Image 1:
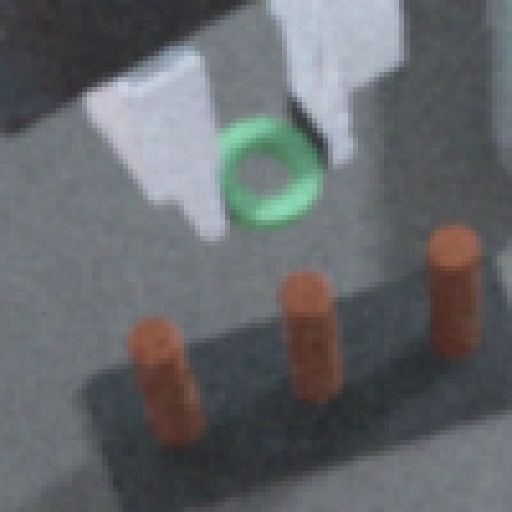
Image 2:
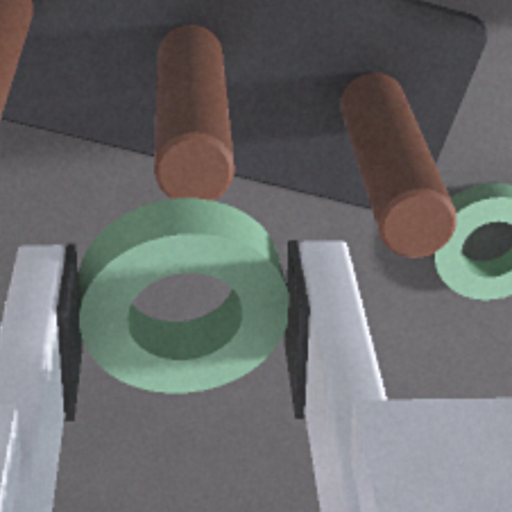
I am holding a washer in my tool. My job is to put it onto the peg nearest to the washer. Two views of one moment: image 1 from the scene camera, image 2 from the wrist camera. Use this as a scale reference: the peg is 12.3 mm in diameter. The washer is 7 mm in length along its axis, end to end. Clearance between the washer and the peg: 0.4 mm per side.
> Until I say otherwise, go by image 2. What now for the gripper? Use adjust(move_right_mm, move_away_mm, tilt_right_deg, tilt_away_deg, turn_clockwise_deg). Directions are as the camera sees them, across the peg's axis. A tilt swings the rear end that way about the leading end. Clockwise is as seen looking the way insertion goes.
adjust(2.3, 7.8, -5, -9, 0)
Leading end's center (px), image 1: (261, 181)
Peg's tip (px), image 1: (304, 292)
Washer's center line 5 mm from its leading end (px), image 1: (263, 172)
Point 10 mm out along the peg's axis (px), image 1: (301, 273)
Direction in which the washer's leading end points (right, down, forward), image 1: [-0.19, 0.35, 0.92]
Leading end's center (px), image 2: (179, 279)
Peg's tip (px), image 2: (194, 171)
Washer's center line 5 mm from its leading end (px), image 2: (183, 307)
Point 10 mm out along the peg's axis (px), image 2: (195, 201)
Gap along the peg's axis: 45.1 mm
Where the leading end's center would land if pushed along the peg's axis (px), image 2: (177, 124)
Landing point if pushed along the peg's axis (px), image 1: (277, 273)

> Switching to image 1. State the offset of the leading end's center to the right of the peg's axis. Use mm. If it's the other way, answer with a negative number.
-5.4

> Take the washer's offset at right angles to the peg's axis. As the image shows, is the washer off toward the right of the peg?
No
